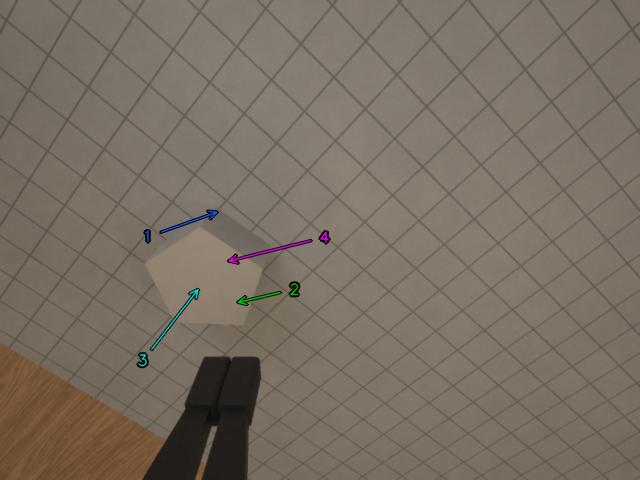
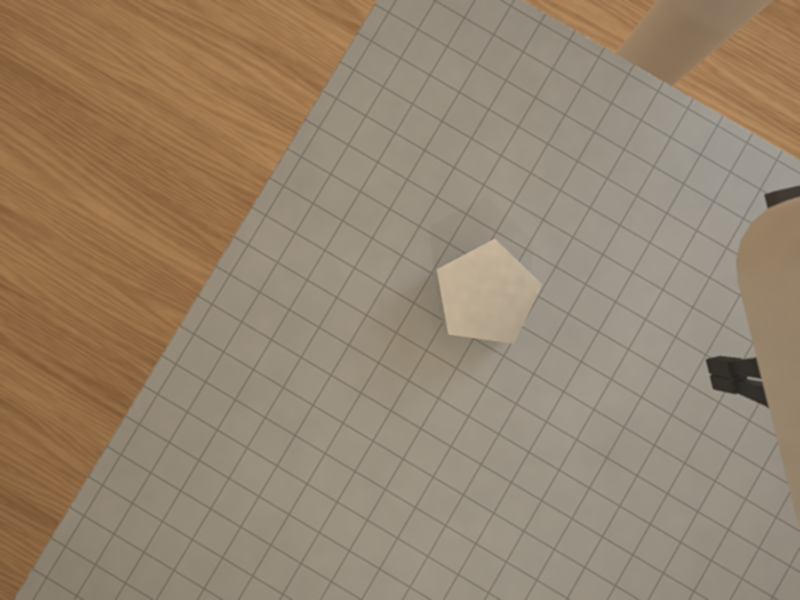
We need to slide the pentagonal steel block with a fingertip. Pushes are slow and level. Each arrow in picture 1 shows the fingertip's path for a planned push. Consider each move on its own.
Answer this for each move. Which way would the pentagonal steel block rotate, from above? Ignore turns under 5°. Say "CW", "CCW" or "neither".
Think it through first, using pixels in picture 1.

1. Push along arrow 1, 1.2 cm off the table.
Center of mass: (212, 269)
Path: (161, 232) to (216, 212)
Looking along the push, its line passes 3.6 cm left of the center of mass.
Pushing on the left turns it clockwise.
Answer: CW

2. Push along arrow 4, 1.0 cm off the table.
Center of mass: (212, 269)
Path: (311, 240) to (229, 260)
The line of the push goes through the center of mass.
That leaves almost no lever to turn it.
Answer: neither
